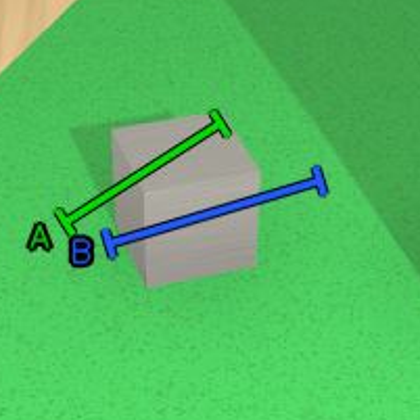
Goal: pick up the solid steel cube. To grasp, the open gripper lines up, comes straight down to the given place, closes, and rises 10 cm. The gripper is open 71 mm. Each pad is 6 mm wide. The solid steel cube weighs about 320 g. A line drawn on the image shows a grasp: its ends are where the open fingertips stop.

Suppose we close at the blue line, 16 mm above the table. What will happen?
It's held firmly, and lifts cleanly.
